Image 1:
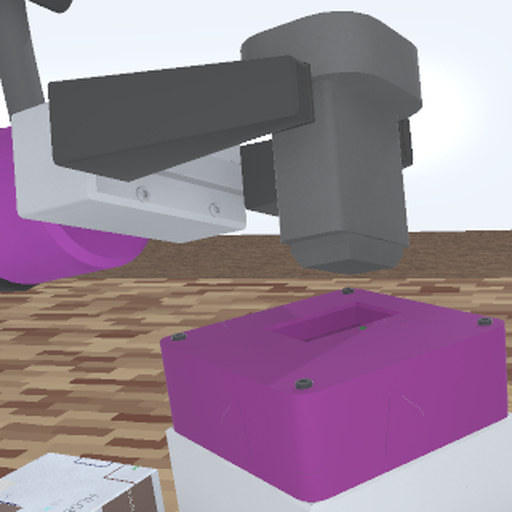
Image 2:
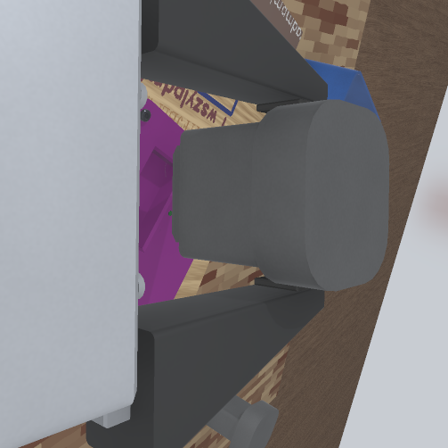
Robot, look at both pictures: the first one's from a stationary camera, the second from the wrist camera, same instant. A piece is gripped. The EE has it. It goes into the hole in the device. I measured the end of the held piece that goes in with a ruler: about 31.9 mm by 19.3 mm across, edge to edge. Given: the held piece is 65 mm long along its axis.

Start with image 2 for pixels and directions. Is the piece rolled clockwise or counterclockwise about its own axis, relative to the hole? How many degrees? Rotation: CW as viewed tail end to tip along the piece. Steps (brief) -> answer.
Across its tip, its midline runs from (189, 231) to (190, 156)
Matched to the hole, that would run from (178, 229) to (201, 160)
So it's rolled about 22° counterclockwise
Answer: 22 deg counterclockwise

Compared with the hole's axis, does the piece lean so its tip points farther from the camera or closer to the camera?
Farther

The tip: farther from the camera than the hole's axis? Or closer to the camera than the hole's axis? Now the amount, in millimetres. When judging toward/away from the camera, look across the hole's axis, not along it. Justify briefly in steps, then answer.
Image 2: tip at (190, 194), hole at (149, 201)
Image 1: tip at (350, 267), hole at (333, 320)
Let g be the gap along the axis, d the offset away from image 2's camera, and s the offset downward in image 2
s ≈ -8.0 mm
In image 2 it looks 11.6 mm out along the axis: 0.77 g + 0.63 d + 0.02 s = 11.6
In image 1 it looks 15.0 mm out along the axis: 0.96 g - 0.2 d - 0.18 s = 15.0
Solving: g = 14.4 mm, d = 1.1 mm
Answer: 1.1 mm farther

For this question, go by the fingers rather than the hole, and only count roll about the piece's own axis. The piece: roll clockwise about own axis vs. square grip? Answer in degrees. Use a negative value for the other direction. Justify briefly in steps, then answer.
Across its tip, its midline runs from (189, 231) to (190, 156)
Square in the fingers, that would run from (189, 231) to (190, 156)
So it's rolled about 0°
Answer: 0

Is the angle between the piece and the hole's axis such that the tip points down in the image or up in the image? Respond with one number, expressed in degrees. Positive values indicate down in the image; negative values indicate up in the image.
+14

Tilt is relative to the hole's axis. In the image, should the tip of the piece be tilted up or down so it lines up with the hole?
up

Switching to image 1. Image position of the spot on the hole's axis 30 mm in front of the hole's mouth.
(323, 219)

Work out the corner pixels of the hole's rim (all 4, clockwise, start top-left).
(266, 328), (355, 302), (398, 312), (307, 340)

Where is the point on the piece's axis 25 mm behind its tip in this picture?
(343, 184)

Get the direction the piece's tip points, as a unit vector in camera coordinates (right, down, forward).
[0.09, 0.99, -0.06]

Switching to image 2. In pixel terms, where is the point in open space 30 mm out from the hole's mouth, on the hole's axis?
(214, 230)

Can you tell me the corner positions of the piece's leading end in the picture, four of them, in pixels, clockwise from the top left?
(172, 154), (207, 158), (206, 230), (171, 233)

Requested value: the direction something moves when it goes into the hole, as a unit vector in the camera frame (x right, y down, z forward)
[-0.84, -0.32, 0.43]

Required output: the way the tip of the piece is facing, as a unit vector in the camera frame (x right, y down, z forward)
[-0.79, -0.02, 0.62]

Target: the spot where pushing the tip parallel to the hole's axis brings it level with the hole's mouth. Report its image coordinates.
(160, 181)

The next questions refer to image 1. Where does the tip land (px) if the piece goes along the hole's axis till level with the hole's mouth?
(354, 314)

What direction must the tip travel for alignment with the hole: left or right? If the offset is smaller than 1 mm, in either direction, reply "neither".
Left

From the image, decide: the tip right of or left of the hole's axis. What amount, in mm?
6.6 mm right
